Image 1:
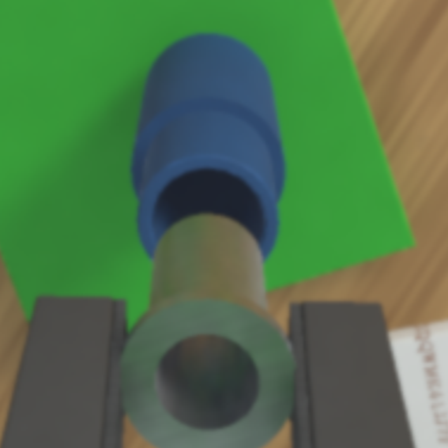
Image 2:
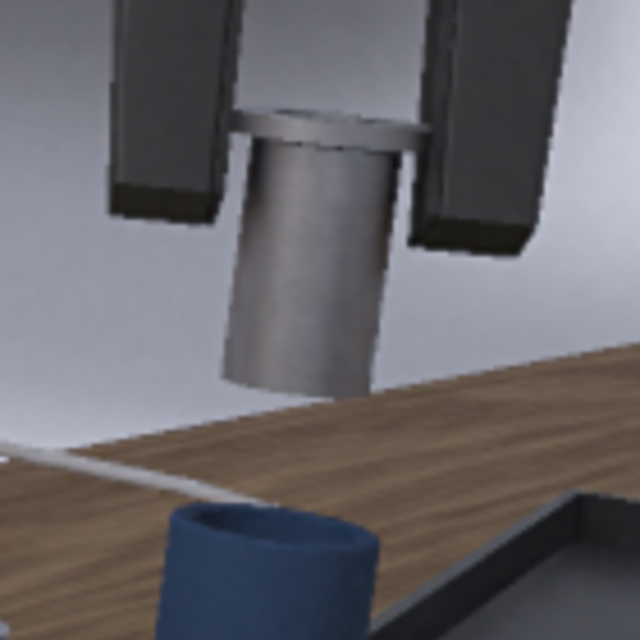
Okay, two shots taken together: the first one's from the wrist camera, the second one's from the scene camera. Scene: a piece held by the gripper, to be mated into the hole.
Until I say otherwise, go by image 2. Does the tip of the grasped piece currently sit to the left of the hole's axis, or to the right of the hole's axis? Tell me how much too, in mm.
0 mm
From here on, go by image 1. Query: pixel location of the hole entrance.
(207, 222)
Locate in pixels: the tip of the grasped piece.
(207, 266)
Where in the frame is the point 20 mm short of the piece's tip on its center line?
(207, 357)
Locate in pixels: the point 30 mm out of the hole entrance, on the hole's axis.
(207, 345)
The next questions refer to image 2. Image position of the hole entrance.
(275, 524)
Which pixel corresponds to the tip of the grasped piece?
(294, 384)
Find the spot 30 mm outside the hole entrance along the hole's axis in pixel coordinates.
(318, 201)
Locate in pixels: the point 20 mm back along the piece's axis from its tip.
(324, 167)
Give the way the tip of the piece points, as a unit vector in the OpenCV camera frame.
[-0.09, 0.98, 0.17]
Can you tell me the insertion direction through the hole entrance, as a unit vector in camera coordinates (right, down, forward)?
[-0.09, 0.98, 0.17]
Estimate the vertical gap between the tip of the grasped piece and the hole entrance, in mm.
13 mm
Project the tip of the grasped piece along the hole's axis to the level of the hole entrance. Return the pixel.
(275, 525)
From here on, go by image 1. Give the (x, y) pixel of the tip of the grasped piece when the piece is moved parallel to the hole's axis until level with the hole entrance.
(207, 219)
